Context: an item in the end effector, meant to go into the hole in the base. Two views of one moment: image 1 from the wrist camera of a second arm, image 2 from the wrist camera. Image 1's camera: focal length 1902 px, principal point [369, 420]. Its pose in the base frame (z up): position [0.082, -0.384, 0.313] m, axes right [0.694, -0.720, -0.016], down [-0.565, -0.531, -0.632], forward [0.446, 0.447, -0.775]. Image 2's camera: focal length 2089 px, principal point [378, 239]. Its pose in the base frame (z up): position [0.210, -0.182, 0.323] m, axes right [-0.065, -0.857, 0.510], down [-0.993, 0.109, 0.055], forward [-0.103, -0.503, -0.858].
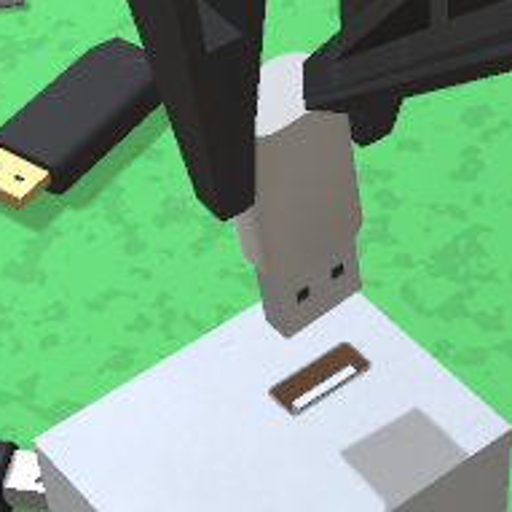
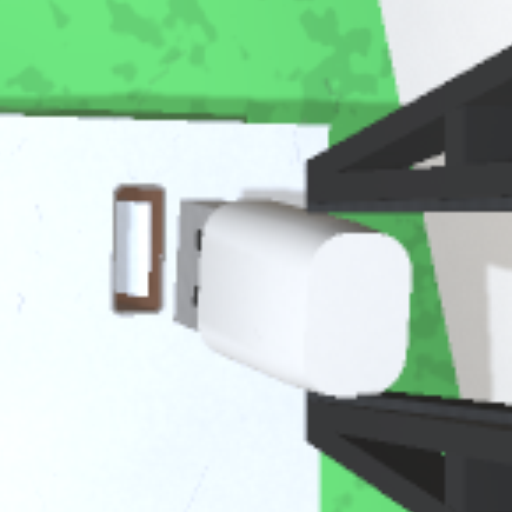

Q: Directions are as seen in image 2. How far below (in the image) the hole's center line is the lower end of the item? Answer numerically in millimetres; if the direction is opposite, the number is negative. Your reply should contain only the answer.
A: 0
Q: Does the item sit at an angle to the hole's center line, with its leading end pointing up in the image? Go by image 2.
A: yes
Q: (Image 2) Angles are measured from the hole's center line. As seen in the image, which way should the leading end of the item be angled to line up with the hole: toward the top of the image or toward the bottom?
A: bottom
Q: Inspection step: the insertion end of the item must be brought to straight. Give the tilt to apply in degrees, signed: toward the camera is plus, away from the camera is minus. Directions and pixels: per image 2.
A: 2°
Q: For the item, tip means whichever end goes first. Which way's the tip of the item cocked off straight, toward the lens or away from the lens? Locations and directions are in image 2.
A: Away
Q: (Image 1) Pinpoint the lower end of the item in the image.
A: [314, 305]
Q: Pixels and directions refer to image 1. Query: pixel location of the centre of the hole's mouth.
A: [320, 378]
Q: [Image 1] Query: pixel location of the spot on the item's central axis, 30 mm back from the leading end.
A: [281, 121]
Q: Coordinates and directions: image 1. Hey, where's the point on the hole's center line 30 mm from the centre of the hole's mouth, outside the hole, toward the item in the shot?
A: [310, 209]
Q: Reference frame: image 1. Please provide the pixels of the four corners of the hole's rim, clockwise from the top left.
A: [269, 391], [345, 342], [370, 365], [293, 415]
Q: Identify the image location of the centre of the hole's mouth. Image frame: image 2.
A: [138, 249]
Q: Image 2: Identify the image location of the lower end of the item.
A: [197, 260]
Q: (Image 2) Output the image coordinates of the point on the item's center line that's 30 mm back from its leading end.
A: [336, 307]
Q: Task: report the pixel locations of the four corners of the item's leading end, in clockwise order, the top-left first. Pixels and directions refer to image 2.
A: [179, 198], [222, 199], [215, 321], [172, 322]
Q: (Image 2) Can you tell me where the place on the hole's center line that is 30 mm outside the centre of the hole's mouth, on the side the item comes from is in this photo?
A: [276, 269]
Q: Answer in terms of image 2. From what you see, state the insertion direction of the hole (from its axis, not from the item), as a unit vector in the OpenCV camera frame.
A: [-0.51, -0.06, 0.86]
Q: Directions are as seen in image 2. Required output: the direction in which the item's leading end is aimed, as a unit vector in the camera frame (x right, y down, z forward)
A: [-0.46, -0.12, 0.88]
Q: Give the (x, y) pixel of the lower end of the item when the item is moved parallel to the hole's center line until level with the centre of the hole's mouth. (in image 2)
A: [138, 251]
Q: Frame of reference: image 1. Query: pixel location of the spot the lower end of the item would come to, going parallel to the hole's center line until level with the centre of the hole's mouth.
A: [318, 378]
